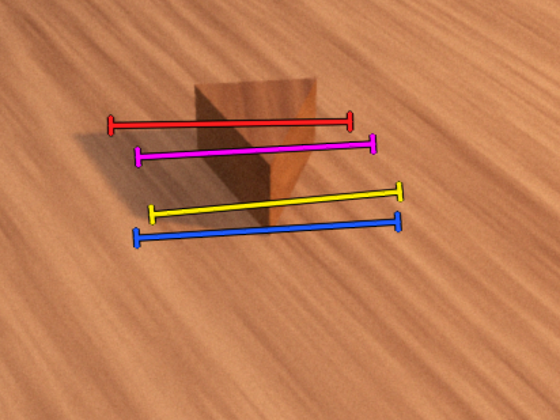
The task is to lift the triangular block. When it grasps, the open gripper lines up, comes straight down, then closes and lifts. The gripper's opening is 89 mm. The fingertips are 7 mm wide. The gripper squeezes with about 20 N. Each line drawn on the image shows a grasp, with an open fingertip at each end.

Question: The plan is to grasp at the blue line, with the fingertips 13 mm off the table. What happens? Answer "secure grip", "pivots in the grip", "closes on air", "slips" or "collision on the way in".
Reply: closes on air
